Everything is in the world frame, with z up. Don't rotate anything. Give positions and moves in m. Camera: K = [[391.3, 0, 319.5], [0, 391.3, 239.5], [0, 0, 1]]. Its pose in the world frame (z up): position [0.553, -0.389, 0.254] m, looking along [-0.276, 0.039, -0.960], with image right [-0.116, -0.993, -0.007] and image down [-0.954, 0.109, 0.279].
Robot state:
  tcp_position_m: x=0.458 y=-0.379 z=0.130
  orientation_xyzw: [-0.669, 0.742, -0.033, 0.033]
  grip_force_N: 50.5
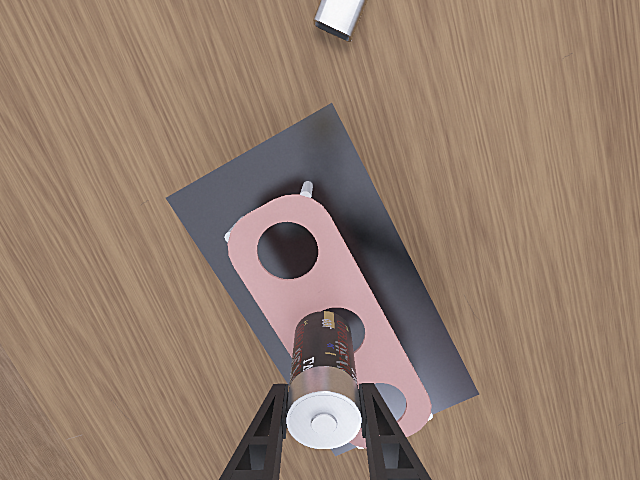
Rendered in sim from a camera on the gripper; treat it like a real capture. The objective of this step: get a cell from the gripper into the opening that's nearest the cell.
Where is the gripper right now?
x=0.458 y=-0.379 z=0.130

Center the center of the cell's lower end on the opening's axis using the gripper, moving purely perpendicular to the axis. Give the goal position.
x=0.457 y=-0.385 z=0.130

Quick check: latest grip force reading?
50.5 N

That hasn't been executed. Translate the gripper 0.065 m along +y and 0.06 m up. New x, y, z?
x=0.458 y=-0.314 z=0.190
